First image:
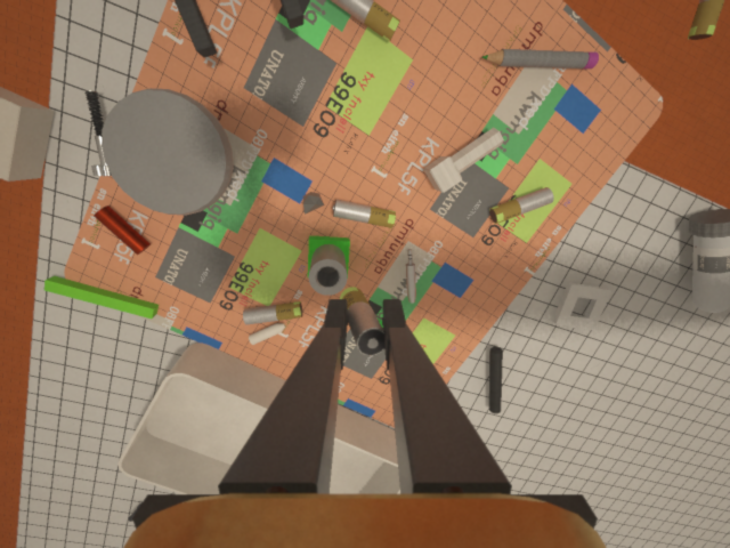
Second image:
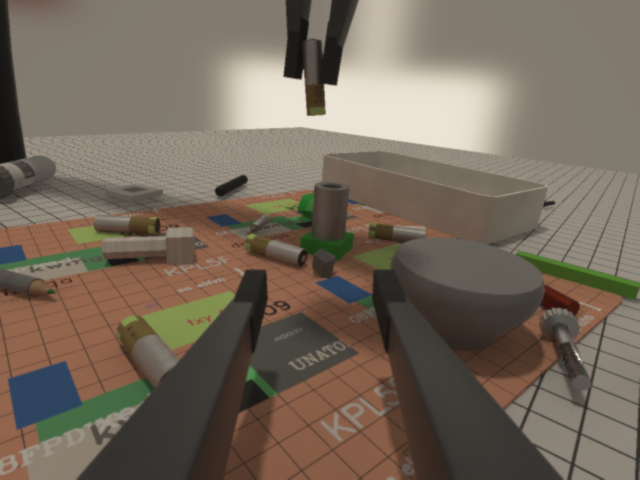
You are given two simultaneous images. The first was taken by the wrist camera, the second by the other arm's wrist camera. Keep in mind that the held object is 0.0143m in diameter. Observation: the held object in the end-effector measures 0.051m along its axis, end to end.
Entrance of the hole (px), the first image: [328, 277]
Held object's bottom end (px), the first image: [351, 298]
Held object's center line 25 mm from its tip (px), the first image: [360, 317]
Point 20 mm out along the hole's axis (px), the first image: [327, 288]
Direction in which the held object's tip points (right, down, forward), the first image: [-0.22, -0.33, 0.92]
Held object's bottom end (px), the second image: [316, 115]
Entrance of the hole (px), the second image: [332, 185]
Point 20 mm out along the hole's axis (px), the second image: [333, 160]
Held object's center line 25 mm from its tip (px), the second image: [314, 79]
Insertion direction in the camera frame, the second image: [-0.07, 0.94, 0.35]
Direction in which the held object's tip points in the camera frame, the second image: [0.06, 0.95, 0.31]
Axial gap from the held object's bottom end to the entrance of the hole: 52.2 mm
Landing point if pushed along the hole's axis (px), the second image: [312, 184]
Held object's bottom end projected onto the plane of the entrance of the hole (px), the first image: [347, 268]
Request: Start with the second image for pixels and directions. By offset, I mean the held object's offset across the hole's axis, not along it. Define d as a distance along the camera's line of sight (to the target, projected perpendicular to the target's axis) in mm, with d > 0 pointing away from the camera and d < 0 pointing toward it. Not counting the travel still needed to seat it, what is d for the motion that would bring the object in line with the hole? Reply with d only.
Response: 1.9
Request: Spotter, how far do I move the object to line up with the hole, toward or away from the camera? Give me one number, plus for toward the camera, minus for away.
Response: -1.9 mm
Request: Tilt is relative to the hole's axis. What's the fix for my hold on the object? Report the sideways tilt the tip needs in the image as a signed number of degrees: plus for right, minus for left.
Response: -7°
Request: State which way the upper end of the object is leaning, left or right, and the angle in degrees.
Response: Left, 7 degrees
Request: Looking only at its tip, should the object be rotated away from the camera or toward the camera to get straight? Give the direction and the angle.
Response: Away from the camera, 2°
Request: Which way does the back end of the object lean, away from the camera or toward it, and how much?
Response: Away from the camera, 2 degrees.
